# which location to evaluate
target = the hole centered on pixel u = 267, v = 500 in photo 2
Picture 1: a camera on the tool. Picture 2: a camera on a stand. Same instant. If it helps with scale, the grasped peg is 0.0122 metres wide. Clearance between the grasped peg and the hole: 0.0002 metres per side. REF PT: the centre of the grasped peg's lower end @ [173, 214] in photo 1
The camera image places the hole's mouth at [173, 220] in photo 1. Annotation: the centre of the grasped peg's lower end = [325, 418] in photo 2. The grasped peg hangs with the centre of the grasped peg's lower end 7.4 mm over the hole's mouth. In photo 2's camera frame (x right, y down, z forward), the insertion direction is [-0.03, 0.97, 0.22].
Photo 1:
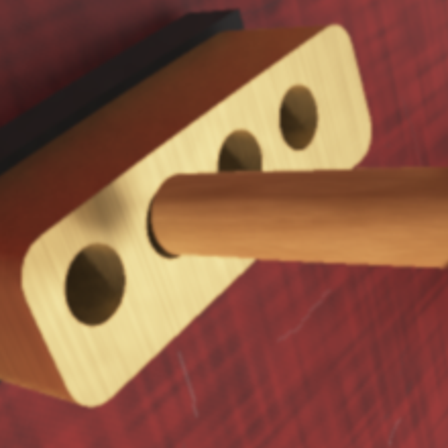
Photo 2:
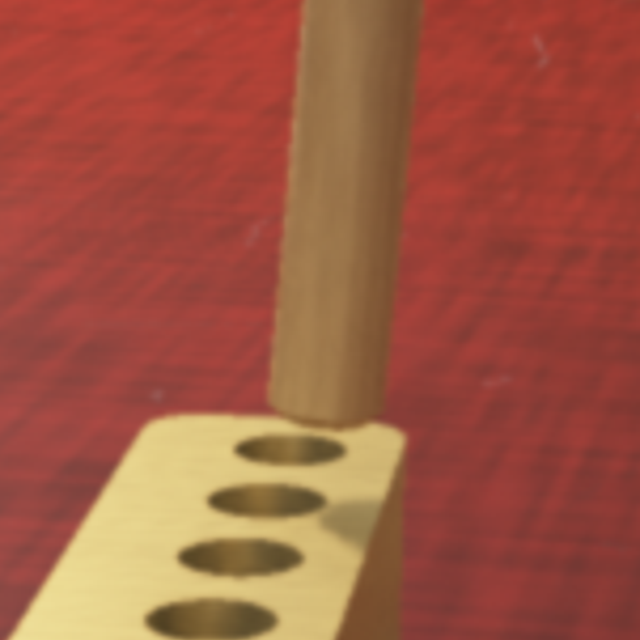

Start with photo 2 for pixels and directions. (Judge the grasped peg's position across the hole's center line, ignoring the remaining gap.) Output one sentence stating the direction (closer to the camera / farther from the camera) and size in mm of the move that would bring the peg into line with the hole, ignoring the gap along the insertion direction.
Move it 5.2 mm closer to the camera.
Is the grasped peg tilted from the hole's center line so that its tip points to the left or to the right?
left
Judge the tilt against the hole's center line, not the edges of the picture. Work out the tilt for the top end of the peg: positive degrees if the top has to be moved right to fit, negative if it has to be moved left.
-4°
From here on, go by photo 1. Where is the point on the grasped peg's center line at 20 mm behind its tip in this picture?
[276, 215]
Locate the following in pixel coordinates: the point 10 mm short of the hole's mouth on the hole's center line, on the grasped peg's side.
[220, 225]
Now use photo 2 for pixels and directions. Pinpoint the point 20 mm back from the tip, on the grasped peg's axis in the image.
[342, 232]
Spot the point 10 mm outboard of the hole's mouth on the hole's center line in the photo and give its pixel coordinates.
[268, 407]
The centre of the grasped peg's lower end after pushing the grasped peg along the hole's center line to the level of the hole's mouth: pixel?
[324, 486]
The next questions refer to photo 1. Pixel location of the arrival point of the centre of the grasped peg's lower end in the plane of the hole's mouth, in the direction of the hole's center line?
[139, 210]
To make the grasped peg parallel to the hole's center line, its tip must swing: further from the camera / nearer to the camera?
nearer
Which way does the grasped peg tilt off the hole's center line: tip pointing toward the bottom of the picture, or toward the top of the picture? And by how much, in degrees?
3° down
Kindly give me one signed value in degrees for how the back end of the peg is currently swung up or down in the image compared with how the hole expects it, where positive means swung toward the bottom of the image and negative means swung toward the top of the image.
-3°
